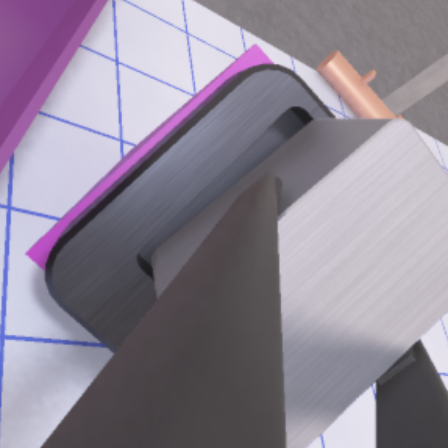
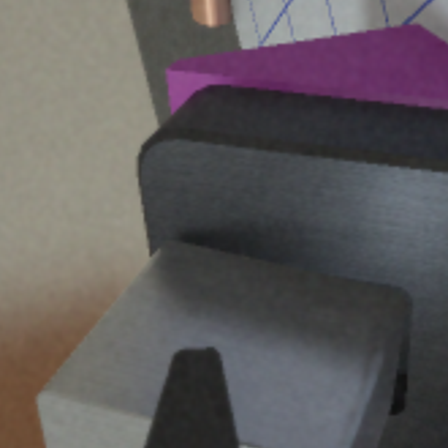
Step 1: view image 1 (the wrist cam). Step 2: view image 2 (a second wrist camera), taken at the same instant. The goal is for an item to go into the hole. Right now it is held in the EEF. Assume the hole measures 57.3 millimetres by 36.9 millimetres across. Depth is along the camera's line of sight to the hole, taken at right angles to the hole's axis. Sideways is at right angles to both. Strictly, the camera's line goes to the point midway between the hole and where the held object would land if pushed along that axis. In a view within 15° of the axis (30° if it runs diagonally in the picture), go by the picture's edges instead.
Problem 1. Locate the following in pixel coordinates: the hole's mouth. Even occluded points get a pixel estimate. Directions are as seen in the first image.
(265, 227)
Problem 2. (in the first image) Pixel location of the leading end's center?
(280, 235)
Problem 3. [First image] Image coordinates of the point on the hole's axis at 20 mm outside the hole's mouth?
(281, 241)
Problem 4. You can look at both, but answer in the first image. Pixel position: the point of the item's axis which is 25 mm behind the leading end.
(304, 255)
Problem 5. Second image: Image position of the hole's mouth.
(288, 336)
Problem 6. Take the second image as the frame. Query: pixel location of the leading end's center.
(279, 330)
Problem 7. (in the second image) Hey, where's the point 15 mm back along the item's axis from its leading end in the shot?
(256, 369)
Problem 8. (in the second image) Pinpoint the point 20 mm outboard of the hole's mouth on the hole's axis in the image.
(259, 389)
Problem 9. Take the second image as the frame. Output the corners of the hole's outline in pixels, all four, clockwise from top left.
(165, 249), (413, 288), (404, 418), (183, 376)
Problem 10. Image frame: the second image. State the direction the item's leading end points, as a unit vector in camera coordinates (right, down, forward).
[0.29, -0.63, 0.73]
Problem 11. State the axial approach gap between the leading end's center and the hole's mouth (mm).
3 mm
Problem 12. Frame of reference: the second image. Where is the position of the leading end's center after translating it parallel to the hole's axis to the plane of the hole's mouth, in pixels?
(283, 322)
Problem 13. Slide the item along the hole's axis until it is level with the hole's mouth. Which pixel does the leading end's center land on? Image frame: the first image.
(277, 233)
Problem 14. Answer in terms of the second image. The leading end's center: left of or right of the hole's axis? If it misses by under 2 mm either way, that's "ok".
Left
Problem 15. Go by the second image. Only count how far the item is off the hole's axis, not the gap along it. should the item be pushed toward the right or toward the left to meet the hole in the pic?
toward the right
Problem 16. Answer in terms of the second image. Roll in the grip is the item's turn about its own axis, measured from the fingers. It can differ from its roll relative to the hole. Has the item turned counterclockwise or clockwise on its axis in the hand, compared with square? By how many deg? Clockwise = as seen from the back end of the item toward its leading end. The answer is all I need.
Clockwise, 4.4°
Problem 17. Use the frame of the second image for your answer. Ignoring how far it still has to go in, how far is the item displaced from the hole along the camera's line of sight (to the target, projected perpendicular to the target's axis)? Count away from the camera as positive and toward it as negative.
-3 mm
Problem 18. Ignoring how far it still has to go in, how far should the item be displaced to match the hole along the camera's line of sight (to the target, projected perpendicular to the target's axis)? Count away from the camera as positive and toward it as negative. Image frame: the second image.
+3 mm
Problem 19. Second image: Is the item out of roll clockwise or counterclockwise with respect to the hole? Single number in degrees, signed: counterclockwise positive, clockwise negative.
-4.4
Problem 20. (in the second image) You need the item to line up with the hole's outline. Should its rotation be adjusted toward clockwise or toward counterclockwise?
It should be adjusted toward counterclockwise.
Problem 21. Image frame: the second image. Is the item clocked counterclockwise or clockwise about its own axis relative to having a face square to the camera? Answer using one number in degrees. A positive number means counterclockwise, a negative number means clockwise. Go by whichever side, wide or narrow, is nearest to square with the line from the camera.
21.1
